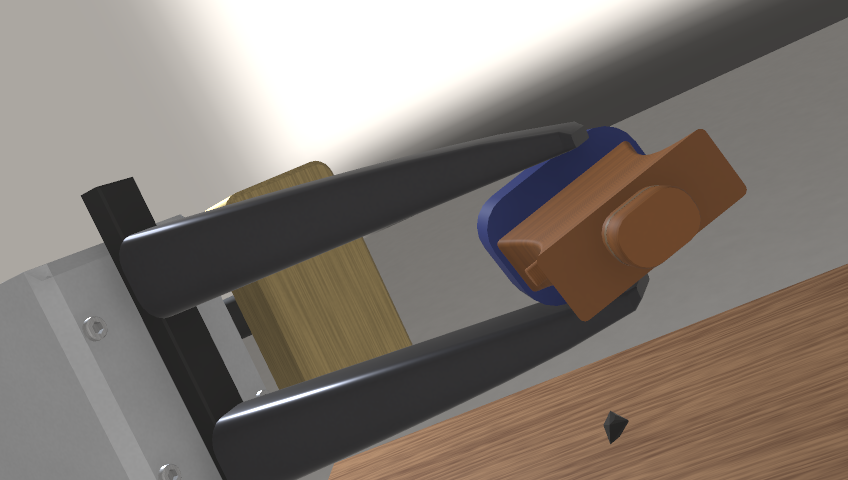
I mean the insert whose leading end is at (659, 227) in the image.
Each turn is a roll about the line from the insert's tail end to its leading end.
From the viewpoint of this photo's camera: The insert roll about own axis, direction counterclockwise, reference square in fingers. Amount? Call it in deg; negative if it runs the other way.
+13.8

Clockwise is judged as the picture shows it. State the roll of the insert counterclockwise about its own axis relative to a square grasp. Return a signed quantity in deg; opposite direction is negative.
+13.8
